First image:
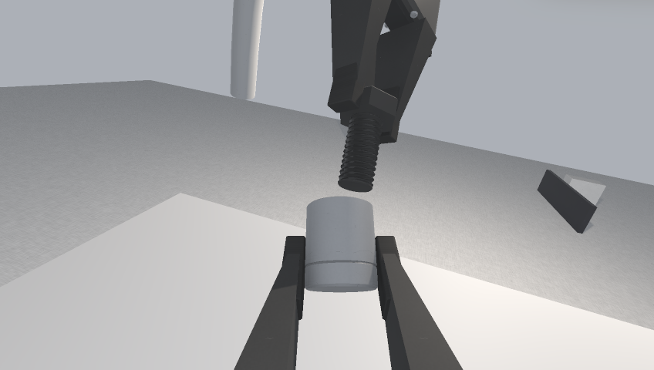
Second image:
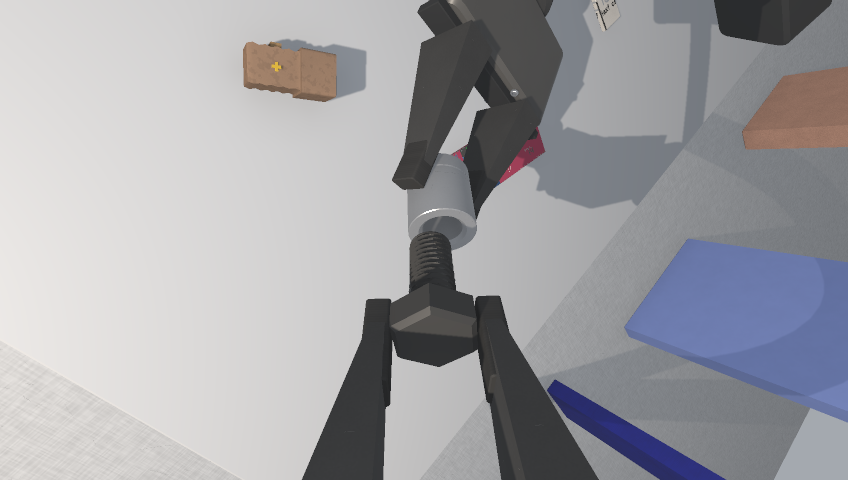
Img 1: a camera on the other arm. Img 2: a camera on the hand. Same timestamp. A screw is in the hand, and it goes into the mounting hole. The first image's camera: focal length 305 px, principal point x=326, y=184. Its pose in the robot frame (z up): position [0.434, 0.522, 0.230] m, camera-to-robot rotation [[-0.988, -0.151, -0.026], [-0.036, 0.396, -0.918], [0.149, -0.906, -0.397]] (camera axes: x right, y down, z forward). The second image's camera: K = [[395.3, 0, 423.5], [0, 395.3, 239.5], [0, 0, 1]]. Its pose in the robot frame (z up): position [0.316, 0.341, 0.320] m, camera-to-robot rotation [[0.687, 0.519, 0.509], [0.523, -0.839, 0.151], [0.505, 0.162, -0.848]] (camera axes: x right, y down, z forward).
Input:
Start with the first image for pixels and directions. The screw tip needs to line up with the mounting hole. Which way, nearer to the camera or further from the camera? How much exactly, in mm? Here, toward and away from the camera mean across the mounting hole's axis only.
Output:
2.7 mm nearer

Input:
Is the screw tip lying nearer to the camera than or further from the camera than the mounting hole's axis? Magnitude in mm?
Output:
2.7 mm further

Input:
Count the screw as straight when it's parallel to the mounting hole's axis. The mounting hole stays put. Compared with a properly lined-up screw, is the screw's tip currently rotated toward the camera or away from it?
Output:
The tip is rotated 7° away from the camera.

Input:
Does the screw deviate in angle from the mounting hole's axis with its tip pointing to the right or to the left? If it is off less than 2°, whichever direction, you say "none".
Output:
Left

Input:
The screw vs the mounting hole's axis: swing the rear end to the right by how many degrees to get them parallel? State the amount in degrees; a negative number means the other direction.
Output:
-11

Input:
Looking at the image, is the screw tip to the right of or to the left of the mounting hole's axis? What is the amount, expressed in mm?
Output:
8.5 mm right
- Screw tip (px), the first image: x=354, y=187
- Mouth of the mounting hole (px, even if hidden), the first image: x=339, y=208
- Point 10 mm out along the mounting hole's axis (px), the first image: x=339, y=190
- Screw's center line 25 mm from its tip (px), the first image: x=361, y=145
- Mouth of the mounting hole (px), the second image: x=442, y=232
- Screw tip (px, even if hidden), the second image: x=430, y=246
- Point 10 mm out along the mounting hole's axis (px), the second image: x=444, y=247
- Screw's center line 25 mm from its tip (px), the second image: x=432, y=284
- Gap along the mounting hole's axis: 12.9 mm
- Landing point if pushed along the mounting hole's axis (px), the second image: x=428, y=225
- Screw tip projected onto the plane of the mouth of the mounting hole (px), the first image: x=355, y=209

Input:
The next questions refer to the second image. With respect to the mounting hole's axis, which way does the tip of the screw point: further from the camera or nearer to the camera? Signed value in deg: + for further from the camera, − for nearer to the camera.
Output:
+13

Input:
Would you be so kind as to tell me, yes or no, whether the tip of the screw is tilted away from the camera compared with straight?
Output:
Yes
